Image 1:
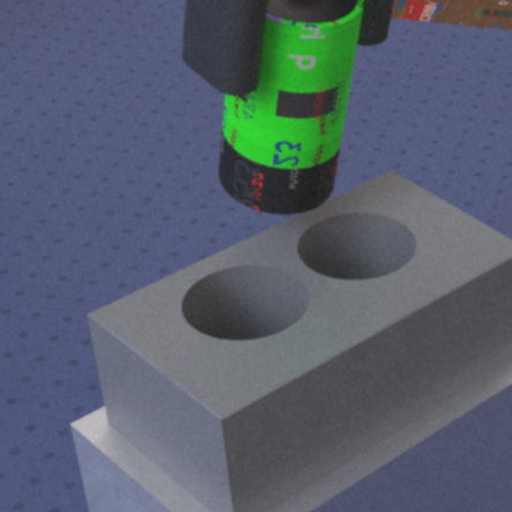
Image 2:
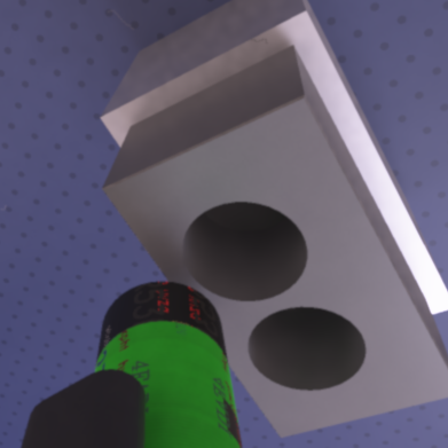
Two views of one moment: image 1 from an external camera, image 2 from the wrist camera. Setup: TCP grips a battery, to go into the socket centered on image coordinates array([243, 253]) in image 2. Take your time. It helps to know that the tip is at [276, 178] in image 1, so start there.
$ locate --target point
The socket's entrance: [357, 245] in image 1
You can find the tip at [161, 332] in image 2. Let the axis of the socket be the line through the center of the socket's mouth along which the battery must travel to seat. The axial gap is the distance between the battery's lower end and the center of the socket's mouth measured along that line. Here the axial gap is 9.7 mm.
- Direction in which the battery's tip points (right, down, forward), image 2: [-0.01, -0.30, 0.96]
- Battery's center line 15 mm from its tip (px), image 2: [162, 384]
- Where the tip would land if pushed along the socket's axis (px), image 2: [168, 300]
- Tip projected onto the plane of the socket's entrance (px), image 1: [279, 213]
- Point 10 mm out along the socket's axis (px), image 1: [355, 208]
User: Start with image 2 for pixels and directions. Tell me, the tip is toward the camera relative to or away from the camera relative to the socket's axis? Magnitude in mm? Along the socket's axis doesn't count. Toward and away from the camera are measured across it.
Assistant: 16.3 mm away
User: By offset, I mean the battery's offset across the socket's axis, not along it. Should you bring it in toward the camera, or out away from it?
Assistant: In toward the camera
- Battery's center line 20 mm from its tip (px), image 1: [285, 107]
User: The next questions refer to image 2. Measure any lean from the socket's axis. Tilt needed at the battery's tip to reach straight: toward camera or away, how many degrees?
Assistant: Toward, 9°
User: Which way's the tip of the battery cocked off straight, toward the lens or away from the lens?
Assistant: Away
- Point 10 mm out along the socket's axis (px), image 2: [243, 286]
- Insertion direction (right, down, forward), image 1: [-0.05, 0.80, 0.60]
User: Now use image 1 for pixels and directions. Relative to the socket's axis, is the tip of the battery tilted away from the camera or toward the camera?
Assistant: Away
